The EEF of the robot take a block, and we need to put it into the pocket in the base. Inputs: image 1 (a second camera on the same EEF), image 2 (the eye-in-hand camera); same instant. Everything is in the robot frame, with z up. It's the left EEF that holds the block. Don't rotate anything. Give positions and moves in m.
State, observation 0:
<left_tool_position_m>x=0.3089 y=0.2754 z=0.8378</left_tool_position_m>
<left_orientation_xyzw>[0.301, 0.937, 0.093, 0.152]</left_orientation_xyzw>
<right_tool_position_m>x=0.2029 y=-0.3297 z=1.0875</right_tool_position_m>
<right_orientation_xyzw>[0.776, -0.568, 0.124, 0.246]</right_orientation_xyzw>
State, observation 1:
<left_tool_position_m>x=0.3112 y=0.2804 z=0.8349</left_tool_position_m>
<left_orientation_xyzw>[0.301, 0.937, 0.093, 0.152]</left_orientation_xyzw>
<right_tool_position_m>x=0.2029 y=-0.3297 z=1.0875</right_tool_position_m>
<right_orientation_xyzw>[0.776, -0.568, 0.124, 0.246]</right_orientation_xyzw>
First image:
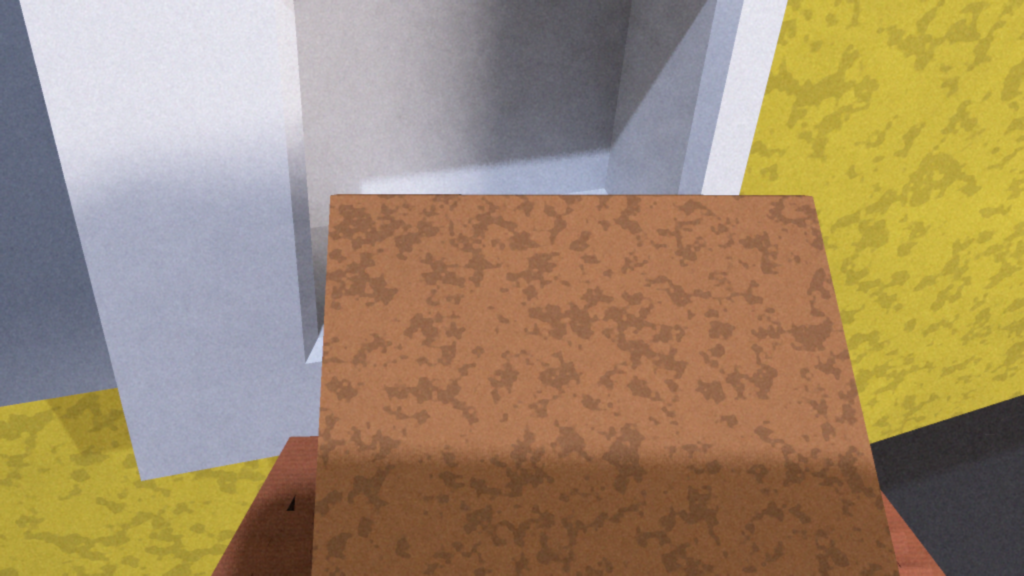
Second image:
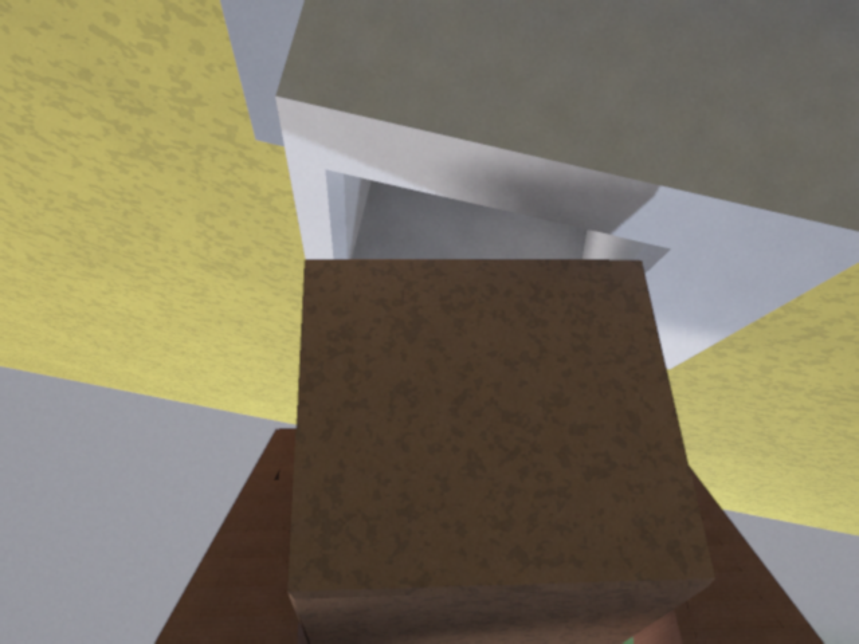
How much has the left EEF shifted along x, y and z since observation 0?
x=0.0023 y=0.0050 z=-0.0029
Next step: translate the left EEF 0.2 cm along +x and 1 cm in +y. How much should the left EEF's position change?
x=0.0020 y=0.0100 z=0.0000
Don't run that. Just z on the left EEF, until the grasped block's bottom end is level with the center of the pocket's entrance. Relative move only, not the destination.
x=0.0000 y=0.0000 z=-0.0148
